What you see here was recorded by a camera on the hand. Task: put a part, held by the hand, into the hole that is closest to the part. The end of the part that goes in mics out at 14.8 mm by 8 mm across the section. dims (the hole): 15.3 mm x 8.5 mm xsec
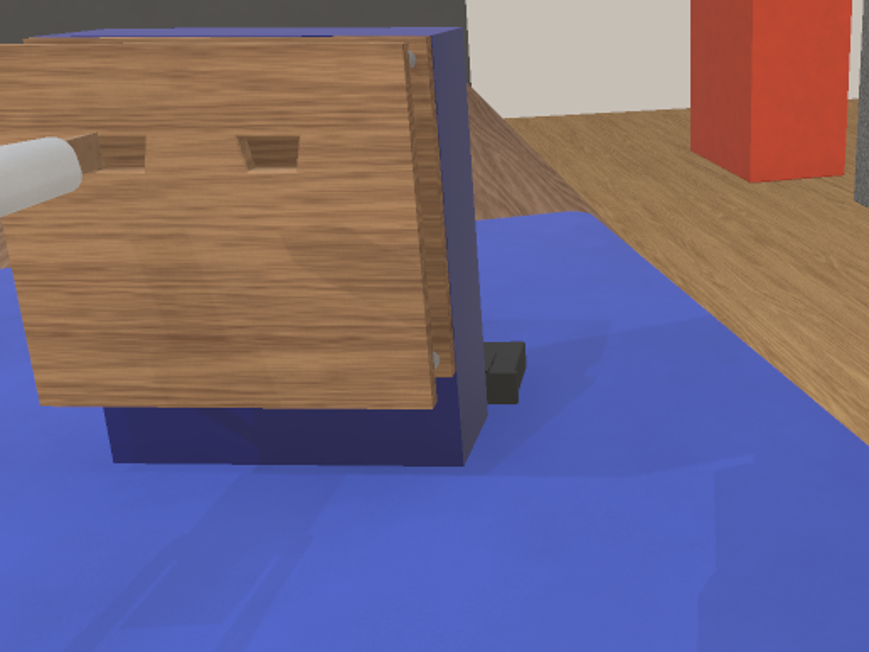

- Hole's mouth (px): (116, 154)
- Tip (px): (74, 154)
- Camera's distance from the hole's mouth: 26.6 cm
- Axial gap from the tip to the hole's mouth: 17 mm
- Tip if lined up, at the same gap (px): (70, 169)
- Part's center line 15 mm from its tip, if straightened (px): (27, 168)
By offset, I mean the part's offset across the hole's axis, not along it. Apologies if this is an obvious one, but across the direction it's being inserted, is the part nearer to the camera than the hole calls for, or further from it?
nearer
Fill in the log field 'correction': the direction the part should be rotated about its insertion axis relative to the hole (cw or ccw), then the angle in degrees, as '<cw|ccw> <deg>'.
cw 10
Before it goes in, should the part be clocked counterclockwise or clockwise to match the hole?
clockwise
